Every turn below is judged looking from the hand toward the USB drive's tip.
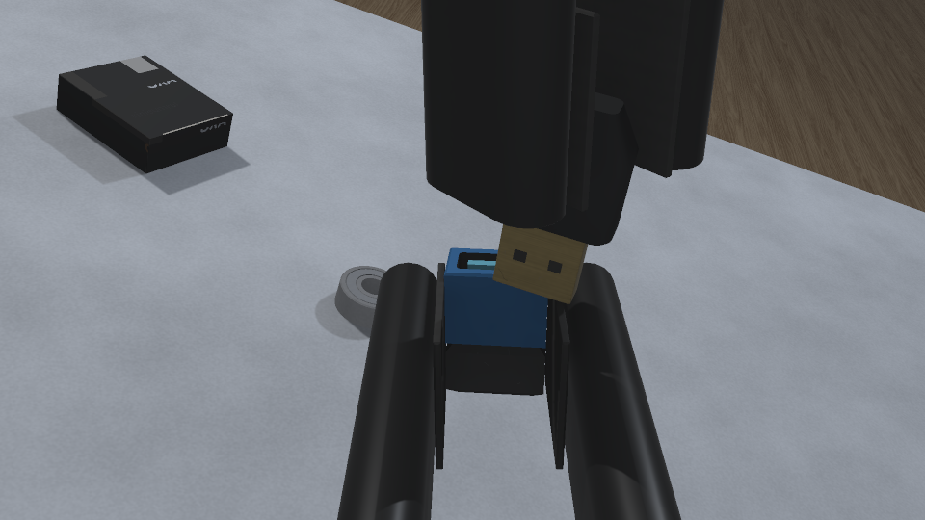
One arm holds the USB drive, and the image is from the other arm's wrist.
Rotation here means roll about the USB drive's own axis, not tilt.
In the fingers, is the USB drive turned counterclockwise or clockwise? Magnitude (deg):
31° counterclockwise

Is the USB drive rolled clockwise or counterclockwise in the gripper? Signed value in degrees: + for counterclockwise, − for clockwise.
31
